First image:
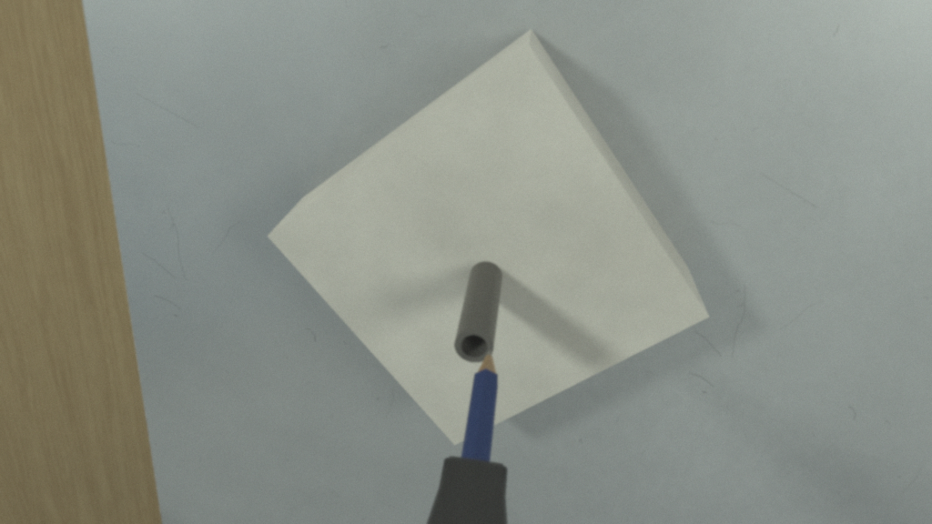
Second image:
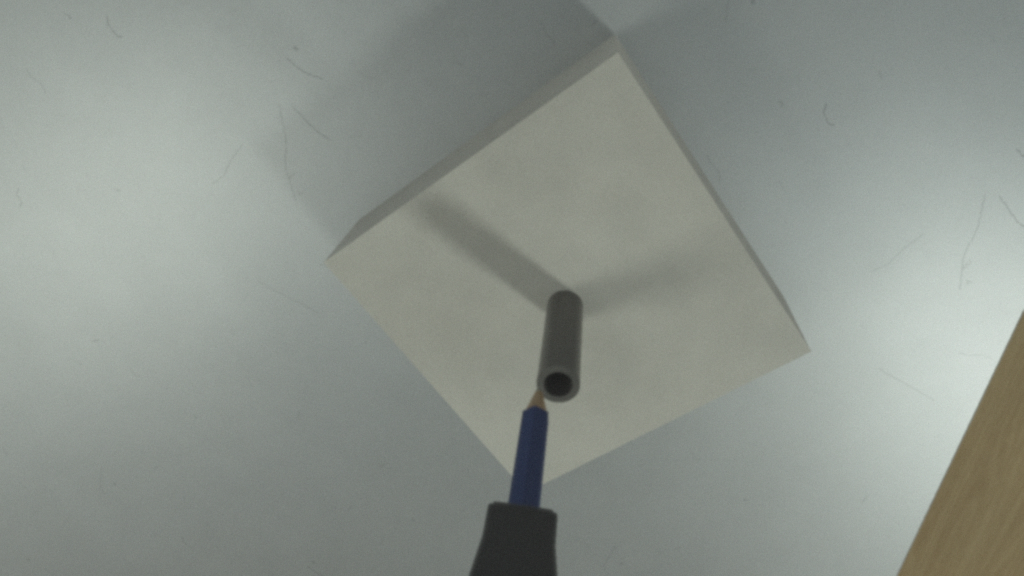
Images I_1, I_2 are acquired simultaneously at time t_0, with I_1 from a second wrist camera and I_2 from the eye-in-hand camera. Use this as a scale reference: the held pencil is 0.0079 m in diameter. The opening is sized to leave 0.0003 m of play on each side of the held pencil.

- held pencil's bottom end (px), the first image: (489, 351)
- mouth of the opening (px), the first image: (474, 346)
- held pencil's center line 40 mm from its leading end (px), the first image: (478, 439)
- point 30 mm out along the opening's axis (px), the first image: (463, 407)
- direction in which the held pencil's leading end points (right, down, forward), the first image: [0.11, -0.44, 0.89]
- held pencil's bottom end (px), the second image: (539, 386)
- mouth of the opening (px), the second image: (558, 384)
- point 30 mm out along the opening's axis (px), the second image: (552, 452)
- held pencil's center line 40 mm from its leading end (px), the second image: (527, 482)
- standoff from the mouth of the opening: 2.0 mm
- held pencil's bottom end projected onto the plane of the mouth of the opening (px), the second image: (540, 382)
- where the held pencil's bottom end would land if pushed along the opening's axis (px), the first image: (490, 347)
